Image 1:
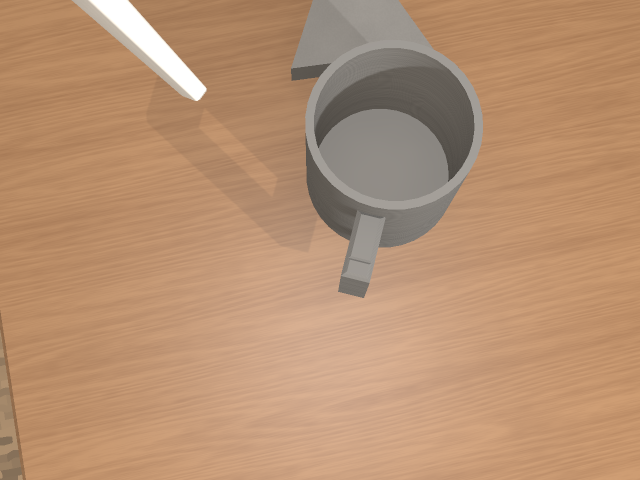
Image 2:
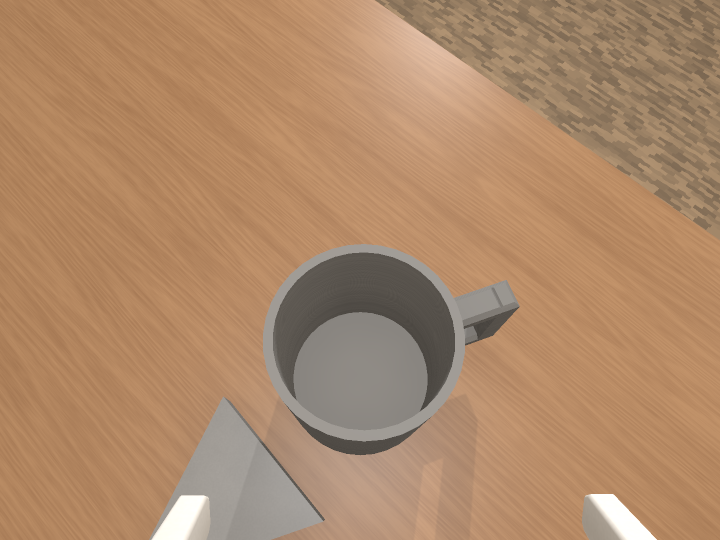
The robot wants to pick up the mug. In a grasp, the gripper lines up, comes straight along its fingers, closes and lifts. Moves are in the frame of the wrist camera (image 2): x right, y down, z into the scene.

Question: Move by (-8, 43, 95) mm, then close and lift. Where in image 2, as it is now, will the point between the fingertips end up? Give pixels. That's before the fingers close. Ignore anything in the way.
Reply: (359, 510)

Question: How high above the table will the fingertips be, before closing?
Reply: 31 mm

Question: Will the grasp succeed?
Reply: No
